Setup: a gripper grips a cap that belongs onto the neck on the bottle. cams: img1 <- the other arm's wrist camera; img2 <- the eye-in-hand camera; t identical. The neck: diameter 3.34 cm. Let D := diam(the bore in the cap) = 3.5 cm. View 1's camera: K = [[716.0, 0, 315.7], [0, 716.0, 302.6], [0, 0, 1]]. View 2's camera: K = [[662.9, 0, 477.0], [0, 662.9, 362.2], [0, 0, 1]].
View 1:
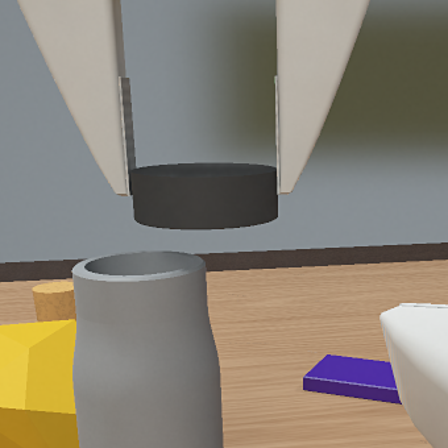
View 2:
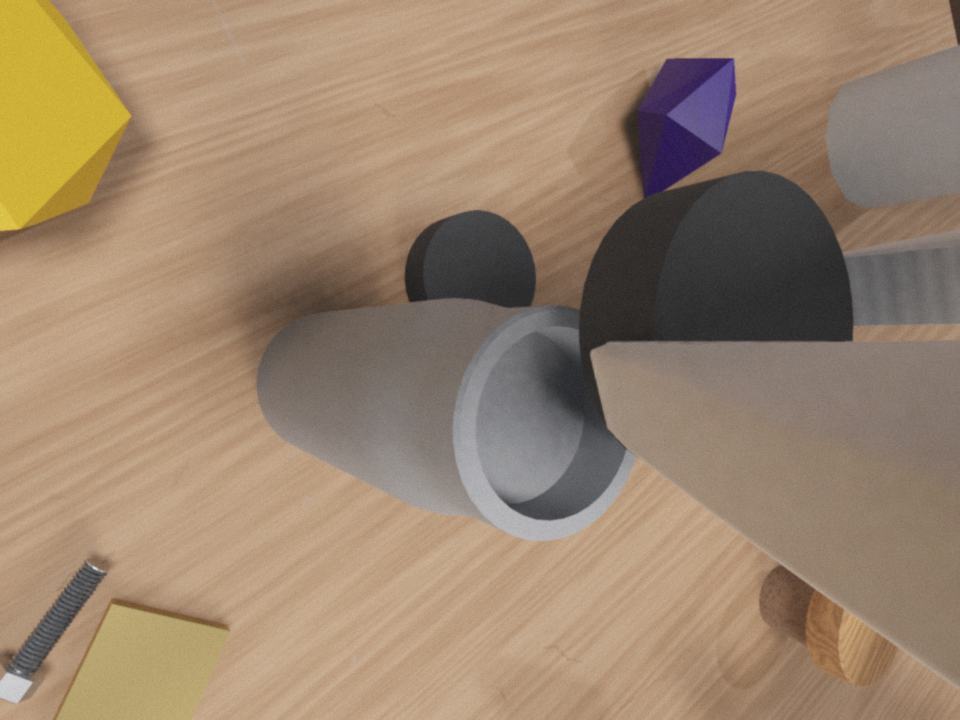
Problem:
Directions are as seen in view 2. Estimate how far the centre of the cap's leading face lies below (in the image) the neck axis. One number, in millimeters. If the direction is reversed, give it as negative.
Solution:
-14.2

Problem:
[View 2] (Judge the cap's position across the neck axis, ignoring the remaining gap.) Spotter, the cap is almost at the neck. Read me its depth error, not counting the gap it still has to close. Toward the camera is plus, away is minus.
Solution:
-12.3 mm

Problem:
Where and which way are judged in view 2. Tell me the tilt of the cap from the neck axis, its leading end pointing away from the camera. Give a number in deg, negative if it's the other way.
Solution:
0

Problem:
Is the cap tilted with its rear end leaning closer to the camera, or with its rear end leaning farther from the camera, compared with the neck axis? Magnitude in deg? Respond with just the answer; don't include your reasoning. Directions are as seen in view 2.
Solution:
0°
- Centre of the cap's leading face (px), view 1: (207, 217)
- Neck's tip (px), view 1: (139, 263)
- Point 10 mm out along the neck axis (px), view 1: (137, 224)
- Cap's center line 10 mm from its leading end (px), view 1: (205, 179)
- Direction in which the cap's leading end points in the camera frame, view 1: [0.00, 0.96, 0.28]
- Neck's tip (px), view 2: (559, 423)
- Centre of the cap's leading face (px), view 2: (684, 330)
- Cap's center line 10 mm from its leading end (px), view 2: (747, 329)
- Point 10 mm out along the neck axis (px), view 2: (607, 432)
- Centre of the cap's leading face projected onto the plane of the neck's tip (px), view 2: (630, 330)
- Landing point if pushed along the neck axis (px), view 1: (209, 255)
